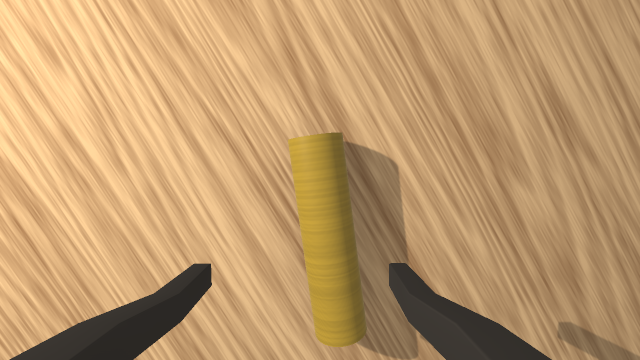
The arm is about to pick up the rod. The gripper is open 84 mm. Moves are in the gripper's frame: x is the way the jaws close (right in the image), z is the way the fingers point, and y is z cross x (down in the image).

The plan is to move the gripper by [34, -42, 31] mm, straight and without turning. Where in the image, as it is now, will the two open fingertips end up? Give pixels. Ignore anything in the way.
[289, 181] and [436, 180]

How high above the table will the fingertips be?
60 mm

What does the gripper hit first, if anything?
Nothing

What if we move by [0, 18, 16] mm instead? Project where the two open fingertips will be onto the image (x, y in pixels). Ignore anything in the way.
[224, 294] and [380, 294]

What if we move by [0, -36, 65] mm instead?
[246, 184] and [366, 184]

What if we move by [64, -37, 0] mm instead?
[346, 196] and [528, 196]

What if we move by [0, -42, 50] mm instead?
[240, 178] and [370, 178]
